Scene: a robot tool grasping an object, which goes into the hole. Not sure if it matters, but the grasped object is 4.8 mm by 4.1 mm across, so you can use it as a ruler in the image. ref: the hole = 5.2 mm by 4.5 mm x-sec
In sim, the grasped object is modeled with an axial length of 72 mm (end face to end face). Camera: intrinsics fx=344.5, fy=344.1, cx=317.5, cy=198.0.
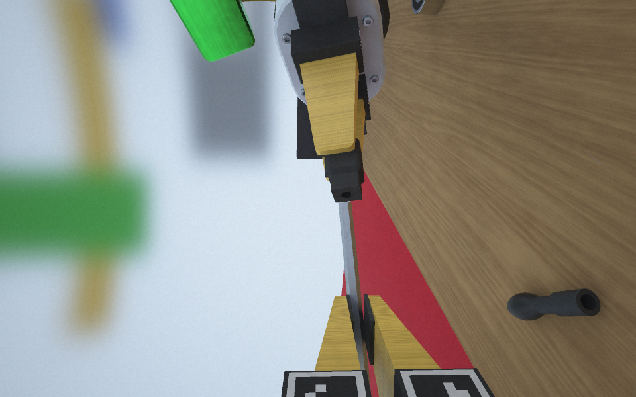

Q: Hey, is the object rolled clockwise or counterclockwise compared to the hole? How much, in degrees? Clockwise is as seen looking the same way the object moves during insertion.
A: Unclear from this view: somewhere between 22° clockwise and 13° counterclockwise. A closer look or another angle would help.
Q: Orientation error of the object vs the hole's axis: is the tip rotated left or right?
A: left
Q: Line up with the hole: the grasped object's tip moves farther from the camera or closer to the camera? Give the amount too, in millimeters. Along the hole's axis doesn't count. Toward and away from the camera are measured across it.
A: farther, 7 mm
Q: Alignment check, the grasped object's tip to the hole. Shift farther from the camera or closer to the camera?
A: farther
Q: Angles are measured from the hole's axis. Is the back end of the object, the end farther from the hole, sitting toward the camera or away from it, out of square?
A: Away from it
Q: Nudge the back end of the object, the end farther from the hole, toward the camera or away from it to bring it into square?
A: Toward the camera
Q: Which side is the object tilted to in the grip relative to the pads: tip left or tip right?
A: left
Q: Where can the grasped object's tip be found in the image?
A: (344, 202)
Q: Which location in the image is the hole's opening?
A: (347, 194)
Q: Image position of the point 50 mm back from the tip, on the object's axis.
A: (359, 349)
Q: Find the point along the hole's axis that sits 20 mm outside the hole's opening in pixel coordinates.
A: (350, 242)
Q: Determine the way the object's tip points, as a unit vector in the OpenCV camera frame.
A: [-0.08, -0.98, 0.16]
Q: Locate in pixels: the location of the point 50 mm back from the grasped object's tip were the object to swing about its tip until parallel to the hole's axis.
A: (354, 354)
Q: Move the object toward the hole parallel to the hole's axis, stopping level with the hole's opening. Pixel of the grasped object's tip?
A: (343, 185)
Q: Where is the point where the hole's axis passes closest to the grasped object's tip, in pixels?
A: (348, 211)
